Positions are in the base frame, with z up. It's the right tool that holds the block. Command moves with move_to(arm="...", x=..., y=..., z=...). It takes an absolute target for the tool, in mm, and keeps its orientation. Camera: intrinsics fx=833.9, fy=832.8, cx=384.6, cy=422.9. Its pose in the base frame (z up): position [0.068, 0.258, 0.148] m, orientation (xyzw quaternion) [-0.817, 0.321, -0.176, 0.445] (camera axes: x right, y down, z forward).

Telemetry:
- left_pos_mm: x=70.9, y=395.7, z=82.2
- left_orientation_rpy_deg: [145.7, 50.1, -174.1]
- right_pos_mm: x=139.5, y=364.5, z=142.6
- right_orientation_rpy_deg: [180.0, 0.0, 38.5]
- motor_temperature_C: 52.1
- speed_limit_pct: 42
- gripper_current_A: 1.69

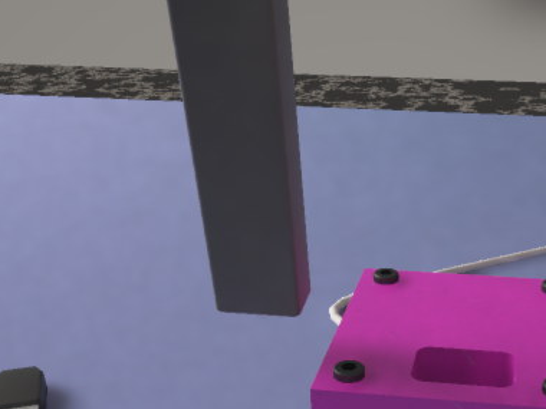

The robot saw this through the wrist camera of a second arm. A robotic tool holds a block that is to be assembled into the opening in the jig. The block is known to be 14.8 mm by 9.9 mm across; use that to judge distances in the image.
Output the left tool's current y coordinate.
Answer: 395.7
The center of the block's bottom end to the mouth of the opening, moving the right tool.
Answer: move_to(arm="right", x=159.5, y=335.3, z=134.0)
